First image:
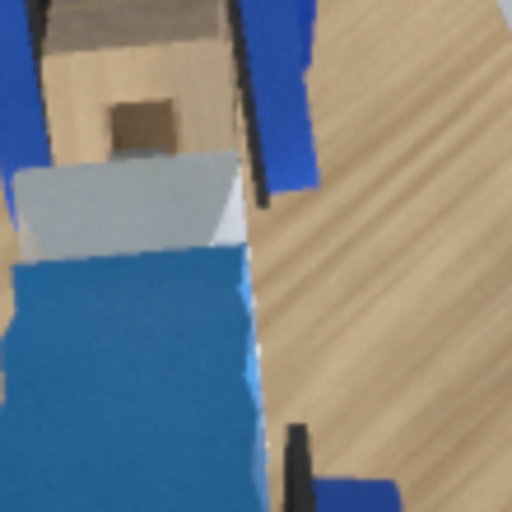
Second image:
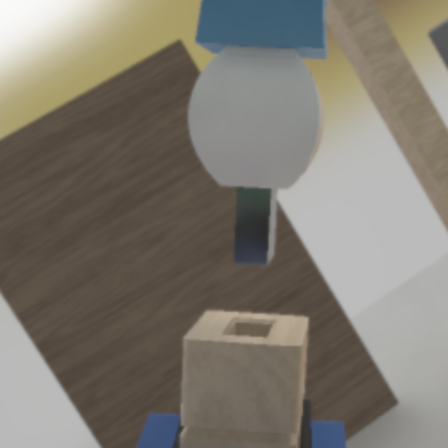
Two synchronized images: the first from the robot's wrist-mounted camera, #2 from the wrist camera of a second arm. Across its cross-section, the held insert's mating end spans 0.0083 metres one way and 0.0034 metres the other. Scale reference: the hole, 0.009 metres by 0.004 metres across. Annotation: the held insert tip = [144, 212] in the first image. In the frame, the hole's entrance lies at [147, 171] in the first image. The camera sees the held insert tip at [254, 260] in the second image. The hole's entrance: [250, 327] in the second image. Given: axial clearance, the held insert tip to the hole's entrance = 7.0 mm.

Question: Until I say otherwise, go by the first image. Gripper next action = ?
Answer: It's lined up and straight, so slide it straight in.
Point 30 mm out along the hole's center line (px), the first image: [142, 382]
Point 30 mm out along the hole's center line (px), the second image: [264, 32]
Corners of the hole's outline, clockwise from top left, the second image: [236, 318], [273, 320], [266, 336], [225, 334]
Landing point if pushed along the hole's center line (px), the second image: [251, 327]
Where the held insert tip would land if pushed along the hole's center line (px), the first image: [145, 169]
